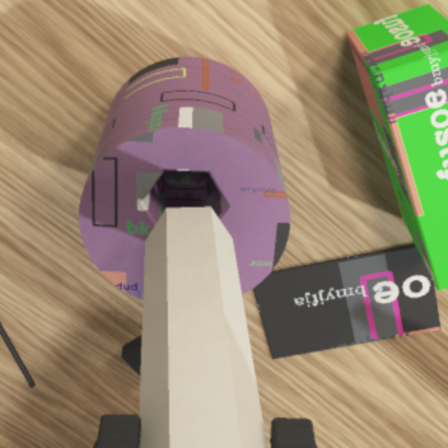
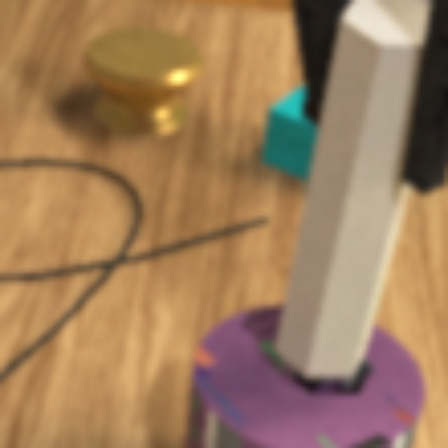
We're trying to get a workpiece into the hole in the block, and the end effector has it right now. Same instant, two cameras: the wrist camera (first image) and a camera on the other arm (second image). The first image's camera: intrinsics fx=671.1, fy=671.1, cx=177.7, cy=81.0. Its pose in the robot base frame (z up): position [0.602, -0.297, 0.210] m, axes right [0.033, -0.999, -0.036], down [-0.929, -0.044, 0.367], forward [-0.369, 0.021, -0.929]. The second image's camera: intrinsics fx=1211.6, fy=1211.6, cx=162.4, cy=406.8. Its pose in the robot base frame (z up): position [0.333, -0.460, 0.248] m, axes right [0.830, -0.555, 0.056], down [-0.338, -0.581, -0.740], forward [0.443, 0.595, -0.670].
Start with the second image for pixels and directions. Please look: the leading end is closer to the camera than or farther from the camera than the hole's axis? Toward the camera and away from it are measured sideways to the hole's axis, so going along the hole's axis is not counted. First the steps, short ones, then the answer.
The second image: leading end at (320, 349), hole at (327, 367)
The first image: leading end at (188, 239), hole at (185, 204)
Let g be the gap along the axis, d the offset away from the second image's camera, and s the offset to the right in the second image
s ≈ -2.4 mm
In the second image it looks 4.0 mm out along the axis: 0.77 g + 0.63 d = 4.0
In the first image it looks 9.0 mm out along the axis: 0.53 g - 0.61 d - 0.59 s = 9.0
Solving: g = 9.0 mm, d = -4.6 mm
Final answer: Closer
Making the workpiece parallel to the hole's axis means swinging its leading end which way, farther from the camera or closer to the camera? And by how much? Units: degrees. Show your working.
Leading end at (320, 349)
50 mm back along its center line: (361, 177)
If it were straight, that would be at (354, 169)
The difference has a component of 5.9 px closer to the camera
At about 2.4 px/mm, that's 5.9 / 2.4 = 2.5 mm
Its rear end leans asin(2.5 / 50) = 3° that way, so its leading end points farther from the camera
Final answer: 3 deg closer
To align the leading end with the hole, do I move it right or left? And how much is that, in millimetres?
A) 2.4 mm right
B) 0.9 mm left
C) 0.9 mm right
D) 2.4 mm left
A
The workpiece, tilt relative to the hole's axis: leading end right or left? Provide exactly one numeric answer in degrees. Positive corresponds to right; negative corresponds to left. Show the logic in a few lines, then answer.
Leading end at (320, 349)
50 mm back along its center line: (361, 177)
If it were straight, that would be at (354, 169)
The difference has a component of 8.5 px right
At about 4.7 px/mm, that's 8.5 / 4.7 = 1.8 mm
Its rear end leans asin(1.8 / 50) = 2° that way, so its leading end points left
Final answer: -2
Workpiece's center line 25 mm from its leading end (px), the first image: (193, 306)
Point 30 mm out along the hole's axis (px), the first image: (181, 275)
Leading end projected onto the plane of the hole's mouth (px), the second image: (315, 376)
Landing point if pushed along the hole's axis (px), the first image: (189, 220)
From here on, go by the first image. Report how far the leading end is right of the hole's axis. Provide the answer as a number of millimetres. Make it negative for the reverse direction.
+1.4
